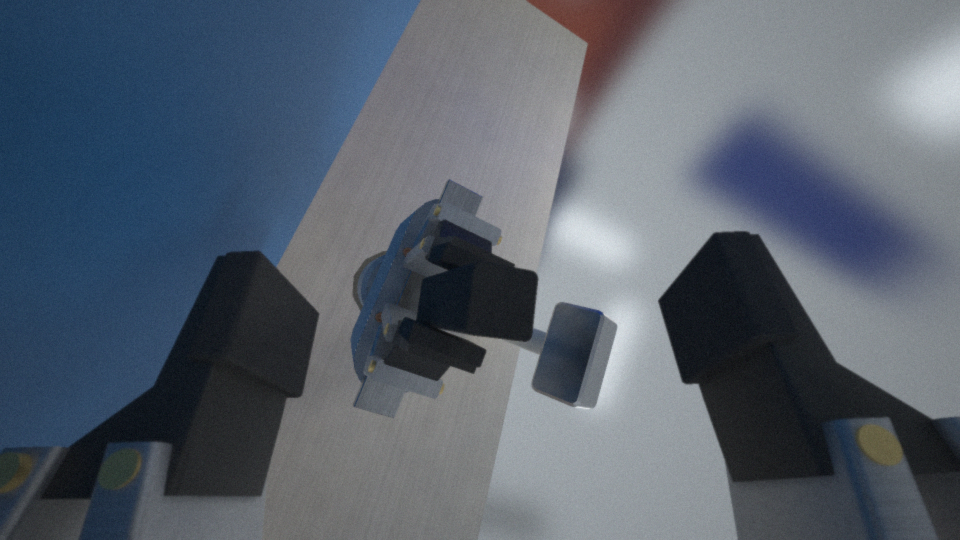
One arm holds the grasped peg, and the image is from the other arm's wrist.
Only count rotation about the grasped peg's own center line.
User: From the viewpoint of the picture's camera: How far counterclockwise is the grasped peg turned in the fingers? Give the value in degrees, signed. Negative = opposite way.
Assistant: 13
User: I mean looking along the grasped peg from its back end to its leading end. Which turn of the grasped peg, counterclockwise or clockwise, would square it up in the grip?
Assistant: Counterclockwise
